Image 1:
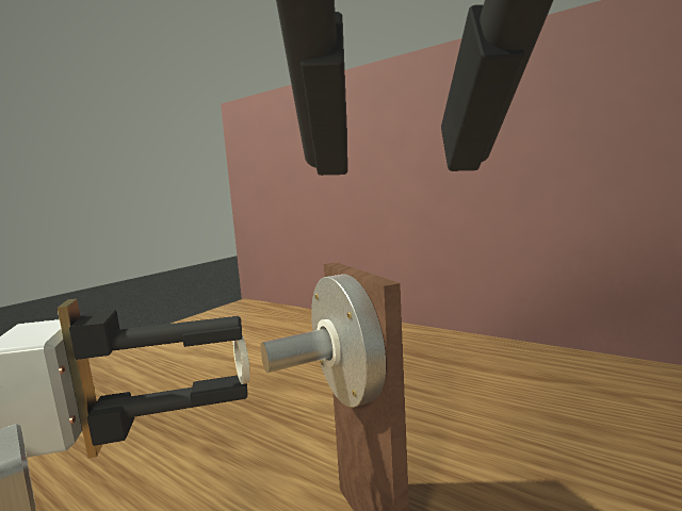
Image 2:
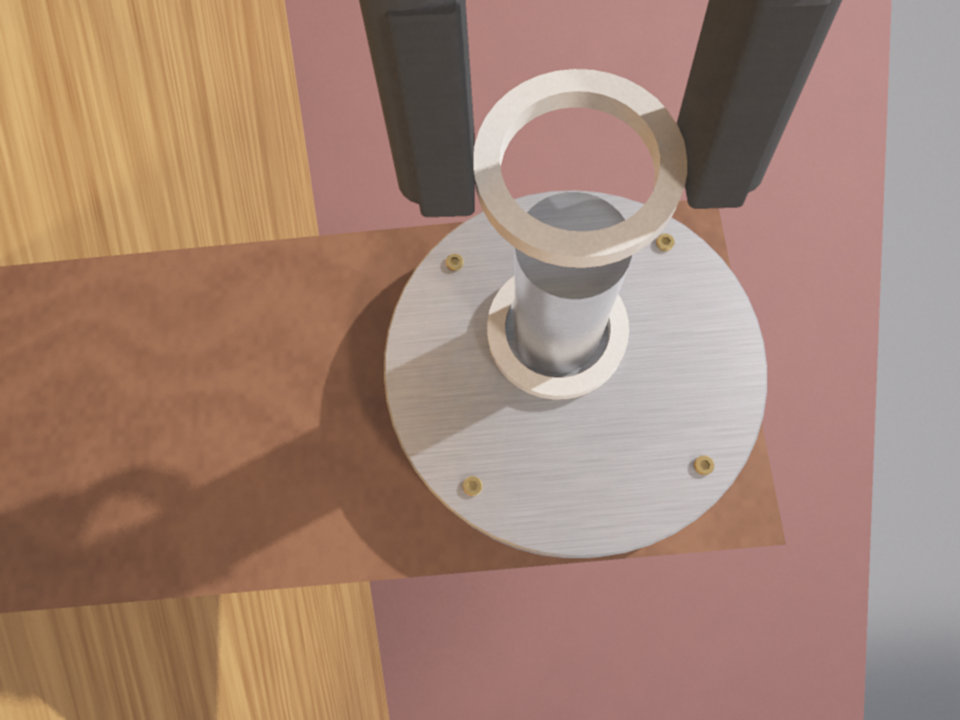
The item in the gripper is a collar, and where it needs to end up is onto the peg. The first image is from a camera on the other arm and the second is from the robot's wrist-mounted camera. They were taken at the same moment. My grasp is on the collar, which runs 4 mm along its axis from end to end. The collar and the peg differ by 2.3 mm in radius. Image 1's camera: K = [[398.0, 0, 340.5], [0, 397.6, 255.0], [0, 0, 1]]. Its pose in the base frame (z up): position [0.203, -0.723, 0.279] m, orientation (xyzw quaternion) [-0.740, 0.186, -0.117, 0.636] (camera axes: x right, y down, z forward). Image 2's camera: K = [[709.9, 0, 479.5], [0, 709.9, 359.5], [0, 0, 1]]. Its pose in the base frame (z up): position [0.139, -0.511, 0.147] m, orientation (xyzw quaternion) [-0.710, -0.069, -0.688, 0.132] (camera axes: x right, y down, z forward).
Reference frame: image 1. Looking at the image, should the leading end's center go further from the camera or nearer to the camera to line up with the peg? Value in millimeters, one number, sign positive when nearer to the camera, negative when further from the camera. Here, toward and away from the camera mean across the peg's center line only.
6.5
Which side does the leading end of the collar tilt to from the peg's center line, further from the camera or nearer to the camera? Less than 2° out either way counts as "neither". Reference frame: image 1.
neither
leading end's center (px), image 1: [244, 357]
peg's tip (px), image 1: [264, 357]
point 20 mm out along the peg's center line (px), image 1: [236, 364]
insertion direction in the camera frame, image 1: [0.90, -0.13, 0.41]
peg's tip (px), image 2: [573, 244]
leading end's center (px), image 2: [577, 173]
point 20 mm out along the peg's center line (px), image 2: [584, 189]
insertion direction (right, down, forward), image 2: [0.04, 0.28, 0.96]
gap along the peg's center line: 12.8 mm
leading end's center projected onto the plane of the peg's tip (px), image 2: [571, 209]
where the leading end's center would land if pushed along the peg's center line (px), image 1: [262, 353]
